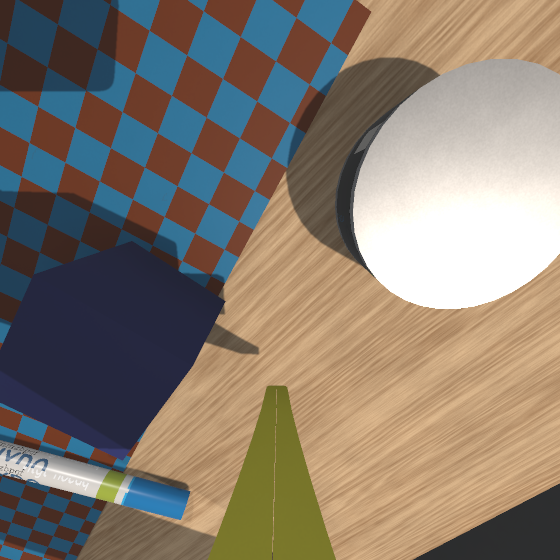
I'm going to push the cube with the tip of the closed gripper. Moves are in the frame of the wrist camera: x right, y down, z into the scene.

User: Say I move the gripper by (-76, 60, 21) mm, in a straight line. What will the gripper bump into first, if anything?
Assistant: Nothing

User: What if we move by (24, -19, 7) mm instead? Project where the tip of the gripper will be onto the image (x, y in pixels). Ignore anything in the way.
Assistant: (320, 348)

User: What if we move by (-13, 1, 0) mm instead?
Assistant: (251, 389)
